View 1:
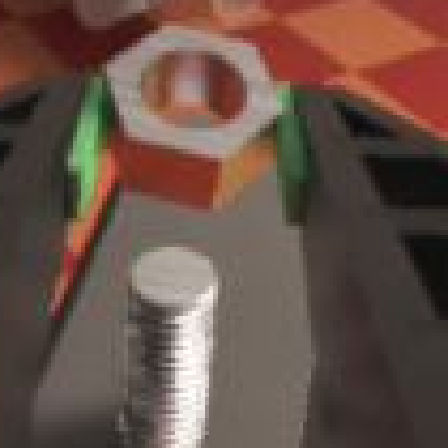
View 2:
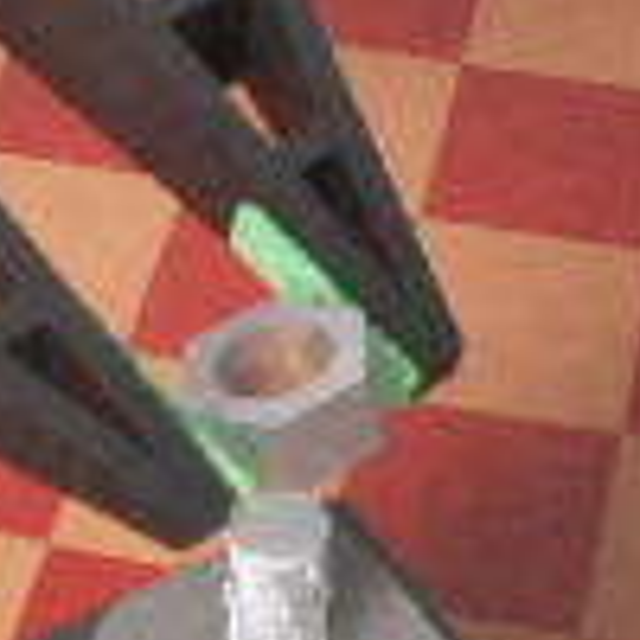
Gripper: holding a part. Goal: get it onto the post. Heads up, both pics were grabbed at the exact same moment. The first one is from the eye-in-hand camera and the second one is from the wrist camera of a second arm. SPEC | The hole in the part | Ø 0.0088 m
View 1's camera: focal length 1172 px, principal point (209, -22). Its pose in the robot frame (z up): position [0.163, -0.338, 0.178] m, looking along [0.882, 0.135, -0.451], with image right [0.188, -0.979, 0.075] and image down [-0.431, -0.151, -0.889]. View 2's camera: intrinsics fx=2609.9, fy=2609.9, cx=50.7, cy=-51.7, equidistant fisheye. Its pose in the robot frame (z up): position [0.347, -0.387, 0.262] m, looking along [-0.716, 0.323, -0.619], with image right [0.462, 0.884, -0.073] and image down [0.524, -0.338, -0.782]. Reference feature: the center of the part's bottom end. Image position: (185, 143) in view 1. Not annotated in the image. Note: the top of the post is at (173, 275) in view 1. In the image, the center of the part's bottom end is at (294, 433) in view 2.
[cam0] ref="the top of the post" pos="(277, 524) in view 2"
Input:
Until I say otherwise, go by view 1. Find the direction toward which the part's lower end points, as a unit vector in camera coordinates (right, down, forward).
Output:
[-0.11, 0.74, 0.66]
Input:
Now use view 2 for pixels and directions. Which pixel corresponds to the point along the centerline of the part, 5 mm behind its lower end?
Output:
(279, 379)
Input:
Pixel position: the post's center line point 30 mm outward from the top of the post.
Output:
(272, 240)
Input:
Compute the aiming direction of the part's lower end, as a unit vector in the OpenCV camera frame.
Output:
[0.26, 0.85, 0.45]
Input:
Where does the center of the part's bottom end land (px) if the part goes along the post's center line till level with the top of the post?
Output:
(295, 541)
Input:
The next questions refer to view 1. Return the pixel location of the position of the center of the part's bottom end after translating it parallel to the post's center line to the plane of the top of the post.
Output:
(176, 259)
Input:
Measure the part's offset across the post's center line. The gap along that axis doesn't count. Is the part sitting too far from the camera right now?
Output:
Yes
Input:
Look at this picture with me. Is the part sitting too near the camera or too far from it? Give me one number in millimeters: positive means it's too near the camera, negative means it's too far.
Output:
-2 mm
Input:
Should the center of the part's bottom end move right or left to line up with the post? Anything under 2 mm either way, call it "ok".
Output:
ok
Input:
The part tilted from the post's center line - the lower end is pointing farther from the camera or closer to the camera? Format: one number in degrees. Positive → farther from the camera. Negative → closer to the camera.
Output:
15
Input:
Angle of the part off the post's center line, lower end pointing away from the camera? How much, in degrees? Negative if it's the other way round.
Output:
15
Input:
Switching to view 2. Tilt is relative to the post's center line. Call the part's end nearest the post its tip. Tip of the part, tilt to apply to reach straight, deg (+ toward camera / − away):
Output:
-10°
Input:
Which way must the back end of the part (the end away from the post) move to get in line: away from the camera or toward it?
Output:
Toward it
